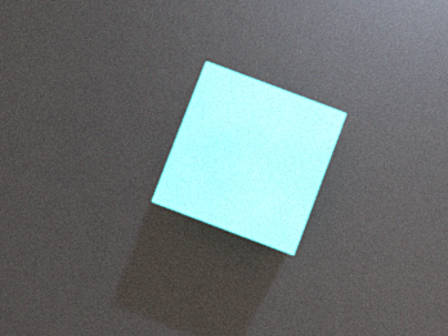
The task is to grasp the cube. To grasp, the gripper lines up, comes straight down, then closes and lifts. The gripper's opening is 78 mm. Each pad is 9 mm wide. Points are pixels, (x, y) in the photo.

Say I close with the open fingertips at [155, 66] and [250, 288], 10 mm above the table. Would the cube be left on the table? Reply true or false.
true
